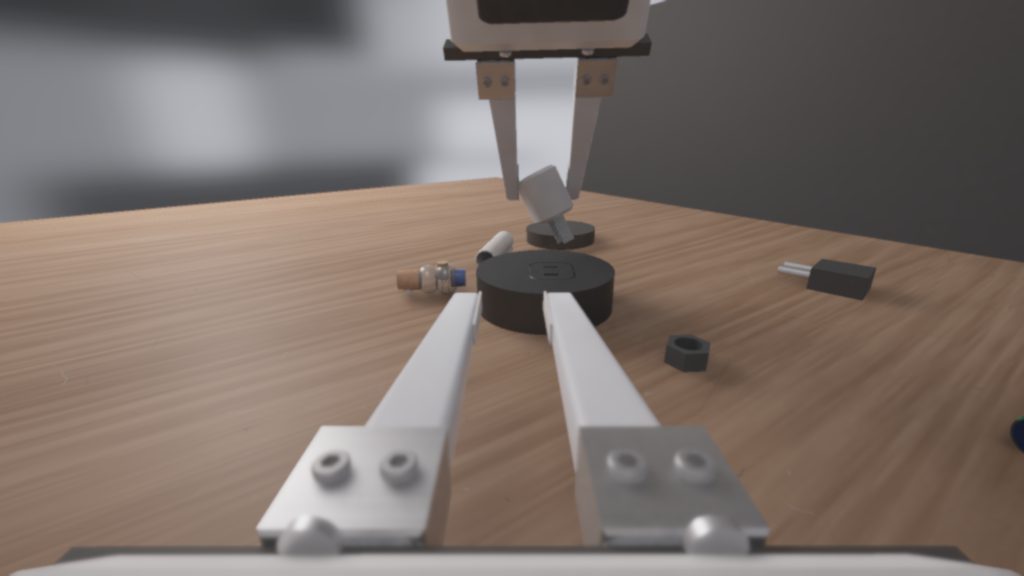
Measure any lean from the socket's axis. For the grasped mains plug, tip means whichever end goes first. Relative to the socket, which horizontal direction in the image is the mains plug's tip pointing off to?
Right
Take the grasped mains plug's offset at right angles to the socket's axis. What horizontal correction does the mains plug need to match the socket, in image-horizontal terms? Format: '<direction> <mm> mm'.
left 7.7 mm
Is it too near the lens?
No
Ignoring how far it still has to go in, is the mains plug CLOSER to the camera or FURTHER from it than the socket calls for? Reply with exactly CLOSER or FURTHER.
FURTHER
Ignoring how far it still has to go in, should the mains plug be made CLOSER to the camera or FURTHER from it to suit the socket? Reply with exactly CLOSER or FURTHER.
CLOSER
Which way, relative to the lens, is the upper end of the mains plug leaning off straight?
Away from the lens
